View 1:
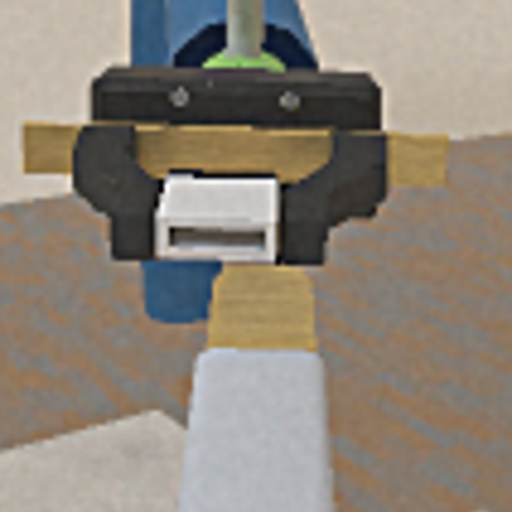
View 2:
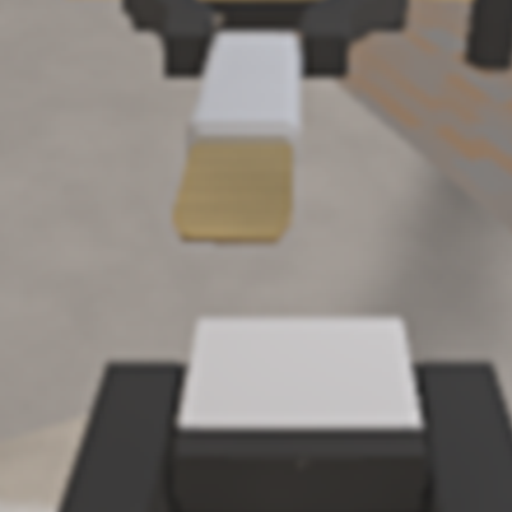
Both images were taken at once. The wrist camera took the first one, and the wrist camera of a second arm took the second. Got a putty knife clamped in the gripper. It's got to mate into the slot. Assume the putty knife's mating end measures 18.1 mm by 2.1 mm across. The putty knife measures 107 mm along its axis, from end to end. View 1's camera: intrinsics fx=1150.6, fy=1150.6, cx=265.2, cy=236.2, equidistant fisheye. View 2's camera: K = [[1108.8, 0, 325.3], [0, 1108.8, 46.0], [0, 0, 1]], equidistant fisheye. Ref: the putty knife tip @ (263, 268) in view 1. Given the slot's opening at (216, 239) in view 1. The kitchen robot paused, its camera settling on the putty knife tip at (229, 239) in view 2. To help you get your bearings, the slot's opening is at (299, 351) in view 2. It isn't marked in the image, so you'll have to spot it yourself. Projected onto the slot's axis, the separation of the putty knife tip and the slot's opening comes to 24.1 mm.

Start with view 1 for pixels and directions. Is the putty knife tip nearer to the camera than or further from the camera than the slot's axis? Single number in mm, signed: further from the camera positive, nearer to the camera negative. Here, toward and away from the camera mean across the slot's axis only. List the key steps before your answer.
View 1: tip at (263, 268), slot at (216, 239)
View 2: tip at (229, 239), slot at (299, 351)
Let g be the gap along the axis, d the offset away from view 1's camera, and s the offset to the right in view 1
s ≈ 9.9 mm
In view 1 it looks 4.4 mm out along the axis: 0.4 g + 0.92 d - 0.05 s = 4.4
In view 2 it looks 16.1 mm out along the axis: 0.5 g - 0.86 d - 0.05 s = 16.1
Solving: g = 24.2 mm, d = -5.2 mm
=> -5.2
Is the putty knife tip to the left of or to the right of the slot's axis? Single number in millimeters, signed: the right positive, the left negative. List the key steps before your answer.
Tip at (263, 268), slot at (216, 239)
Gap along the axis ≈ 24.1 mm
Pushed straight in, it lands at (264, 220)
Its miss has a component of 46.8 px to the right
Scale that way ≈ 4.74 px/mm
Offset = 46.8 / 4.74 = 9.9 mm
=> 9.9
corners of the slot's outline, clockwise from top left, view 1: (168, 228), (265, 230), (264, 250), (168, 247)
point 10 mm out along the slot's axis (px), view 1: (213, 258)
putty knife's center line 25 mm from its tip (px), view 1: (261, 329)
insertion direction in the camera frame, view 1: [0.01, -0.39, 0.92]
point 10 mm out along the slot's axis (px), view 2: (299, 314)
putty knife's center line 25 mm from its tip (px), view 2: (238, 177)
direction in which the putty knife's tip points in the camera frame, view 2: [0.02, 0.25, -0.97]
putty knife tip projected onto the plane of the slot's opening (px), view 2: (218, 319)
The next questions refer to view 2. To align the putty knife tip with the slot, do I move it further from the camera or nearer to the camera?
further
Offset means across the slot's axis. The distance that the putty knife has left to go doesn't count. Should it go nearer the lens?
No
